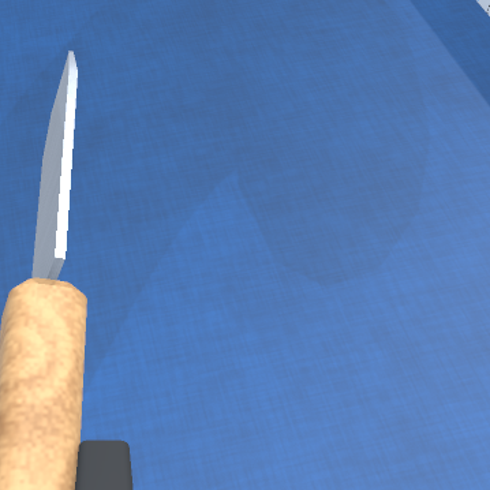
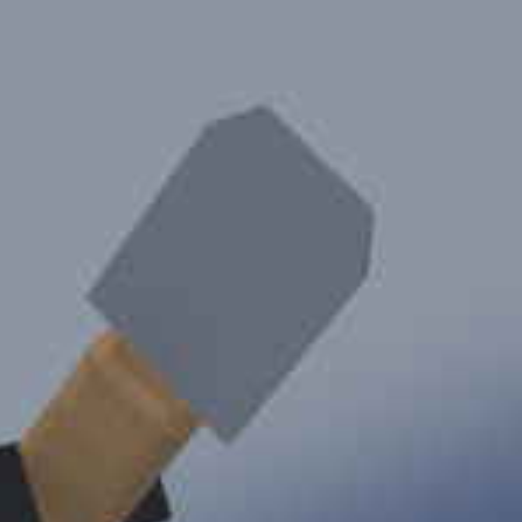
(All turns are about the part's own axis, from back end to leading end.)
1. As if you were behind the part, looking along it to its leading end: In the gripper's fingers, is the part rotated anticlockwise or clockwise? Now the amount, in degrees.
16° clockwise
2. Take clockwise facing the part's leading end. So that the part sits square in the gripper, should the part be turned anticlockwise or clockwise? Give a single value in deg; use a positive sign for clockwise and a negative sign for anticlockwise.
16
